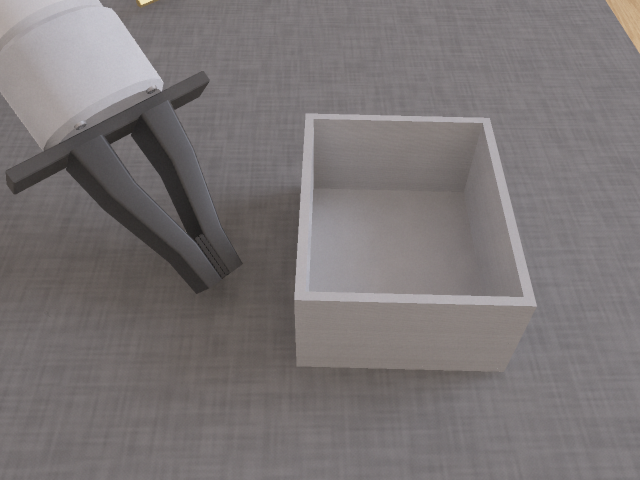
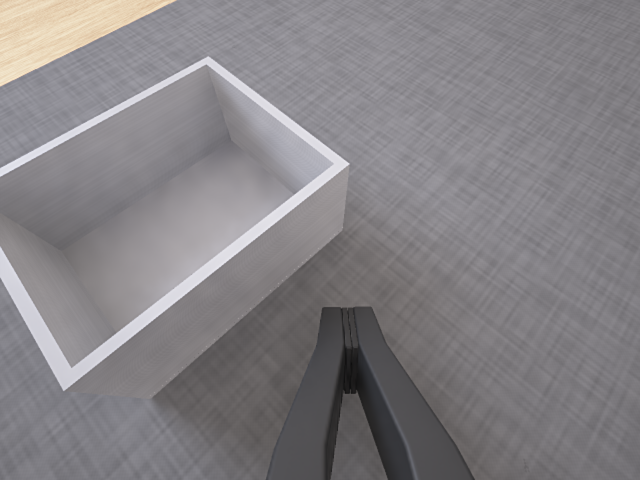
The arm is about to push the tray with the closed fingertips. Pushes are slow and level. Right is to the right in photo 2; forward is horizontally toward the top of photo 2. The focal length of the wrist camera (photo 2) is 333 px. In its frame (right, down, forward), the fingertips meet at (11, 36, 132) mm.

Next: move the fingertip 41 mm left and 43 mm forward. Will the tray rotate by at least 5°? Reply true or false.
true
